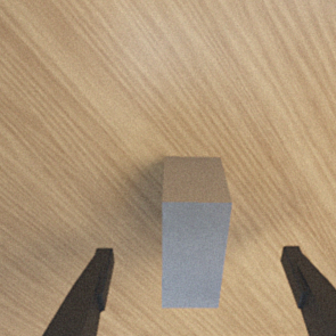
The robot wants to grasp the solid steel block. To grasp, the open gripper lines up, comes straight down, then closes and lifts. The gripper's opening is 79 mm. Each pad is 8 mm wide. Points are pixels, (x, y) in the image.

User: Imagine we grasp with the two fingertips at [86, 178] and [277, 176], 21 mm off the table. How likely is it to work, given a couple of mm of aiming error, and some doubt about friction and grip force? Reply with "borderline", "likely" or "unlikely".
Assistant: borderline
